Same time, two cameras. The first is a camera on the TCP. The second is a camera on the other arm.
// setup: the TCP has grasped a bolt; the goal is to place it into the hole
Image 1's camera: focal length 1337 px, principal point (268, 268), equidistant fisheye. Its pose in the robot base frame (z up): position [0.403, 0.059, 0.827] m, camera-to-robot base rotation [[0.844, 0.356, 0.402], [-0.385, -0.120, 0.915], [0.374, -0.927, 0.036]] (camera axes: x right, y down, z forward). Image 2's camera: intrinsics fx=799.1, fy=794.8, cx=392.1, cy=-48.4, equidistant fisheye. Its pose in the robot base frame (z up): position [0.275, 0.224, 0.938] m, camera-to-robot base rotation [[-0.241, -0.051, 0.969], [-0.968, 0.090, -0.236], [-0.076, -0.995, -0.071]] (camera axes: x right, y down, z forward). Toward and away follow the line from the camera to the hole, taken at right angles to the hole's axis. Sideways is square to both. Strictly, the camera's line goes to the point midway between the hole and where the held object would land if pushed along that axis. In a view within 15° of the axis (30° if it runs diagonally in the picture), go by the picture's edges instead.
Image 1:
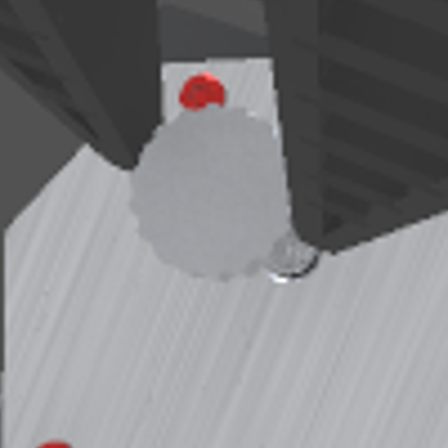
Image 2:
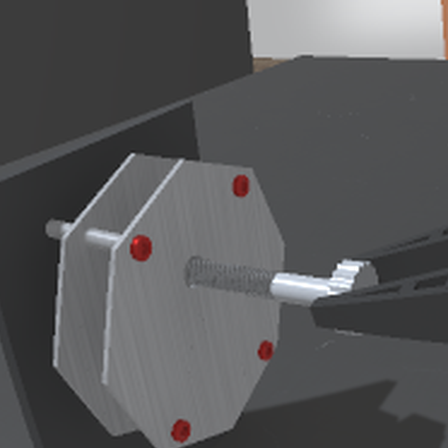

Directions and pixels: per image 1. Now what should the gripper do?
It's lined up and straight, so guide it straight in.

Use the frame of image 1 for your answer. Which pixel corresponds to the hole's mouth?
(289, 249)

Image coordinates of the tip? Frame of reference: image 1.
(290, 248)

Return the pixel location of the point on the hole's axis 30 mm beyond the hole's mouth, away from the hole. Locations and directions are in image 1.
(249, 218)

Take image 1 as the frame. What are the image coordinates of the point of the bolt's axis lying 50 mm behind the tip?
(216, 191)

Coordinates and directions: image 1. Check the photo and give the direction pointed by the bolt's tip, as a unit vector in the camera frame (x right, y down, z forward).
[0.18, 0.11, 0.98]

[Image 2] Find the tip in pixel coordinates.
(195, 271)

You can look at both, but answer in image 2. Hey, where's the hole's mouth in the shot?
(194, 271)

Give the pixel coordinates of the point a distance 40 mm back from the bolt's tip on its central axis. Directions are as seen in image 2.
(322, 293)

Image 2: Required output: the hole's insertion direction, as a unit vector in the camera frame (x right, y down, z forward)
[-0.93, 0.04, 0.38]

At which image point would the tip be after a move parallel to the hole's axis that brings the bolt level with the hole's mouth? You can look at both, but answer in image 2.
(194, 271)

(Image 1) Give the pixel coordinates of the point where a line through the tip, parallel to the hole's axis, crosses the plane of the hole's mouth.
(290, 248)
